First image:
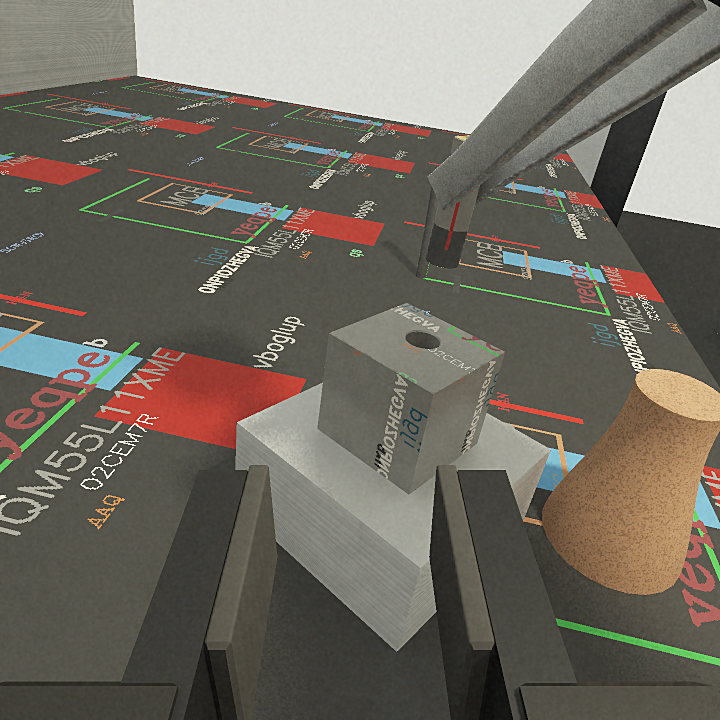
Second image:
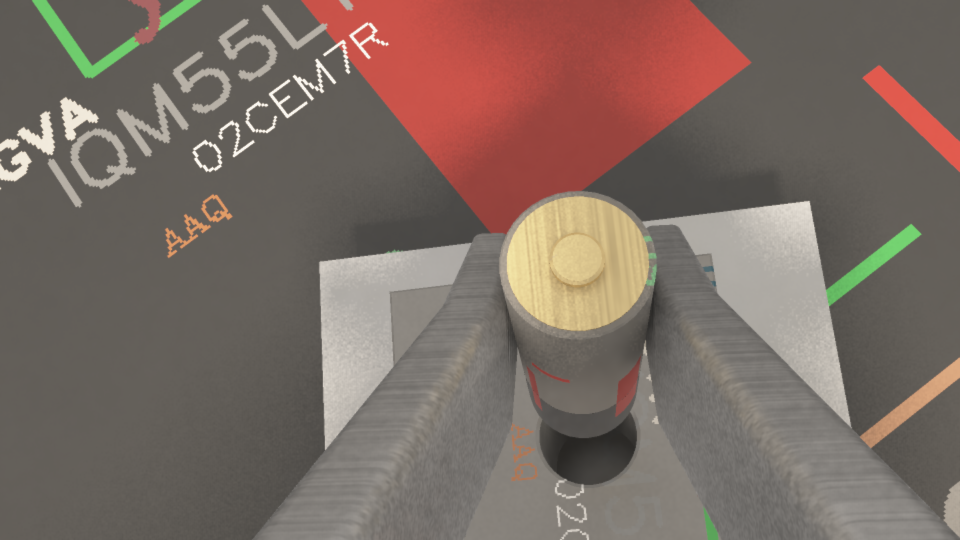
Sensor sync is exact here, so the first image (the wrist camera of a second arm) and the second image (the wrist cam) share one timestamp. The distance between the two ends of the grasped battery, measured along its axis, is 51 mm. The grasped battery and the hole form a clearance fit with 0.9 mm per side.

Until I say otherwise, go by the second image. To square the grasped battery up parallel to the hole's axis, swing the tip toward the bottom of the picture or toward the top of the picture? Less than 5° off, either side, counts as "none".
none
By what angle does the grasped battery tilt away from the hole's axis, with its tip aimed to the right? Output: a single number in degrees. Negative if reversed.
-3
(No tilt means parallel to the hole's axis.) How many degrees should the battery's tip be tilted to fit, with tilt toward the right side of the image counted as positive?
3°
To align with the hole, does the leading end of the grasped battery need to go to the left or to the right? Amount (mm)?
2 mm left
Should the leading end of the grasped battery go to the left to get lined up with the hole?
yes
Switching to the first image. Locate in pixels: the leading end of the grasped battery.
(441, 262)
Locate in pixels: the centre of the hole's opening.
(422, 339)
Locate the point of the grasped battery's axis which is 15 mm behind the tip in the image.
(450, 228)
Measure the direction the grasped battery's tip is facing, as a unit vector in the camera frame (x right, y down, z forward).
[-0.17, 0.86, 0.48]
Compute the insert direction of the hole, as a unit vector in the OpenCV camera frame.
[-0.13, 0.85, 0.51]
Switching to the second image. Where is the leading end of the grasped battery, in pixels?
(582, 384)
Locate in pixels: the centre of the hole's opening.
(587, 435)
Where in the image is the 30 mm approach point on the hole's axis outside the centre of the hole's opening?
(574, 396)
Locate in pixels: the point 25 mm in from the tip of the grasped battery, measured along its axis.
(580, 335)
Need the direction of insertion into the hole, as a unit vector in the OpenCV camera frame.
[0.15, 0.31, 0.94]
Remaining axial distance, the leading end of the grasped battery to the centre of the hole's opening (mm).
37 mm
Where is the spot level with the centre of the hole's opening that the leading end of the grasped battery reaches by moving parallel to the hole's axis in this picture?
(597, 434)
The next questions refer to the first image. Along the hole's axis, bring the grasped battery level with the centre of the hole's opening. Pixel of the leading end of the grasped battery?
(425, 338)
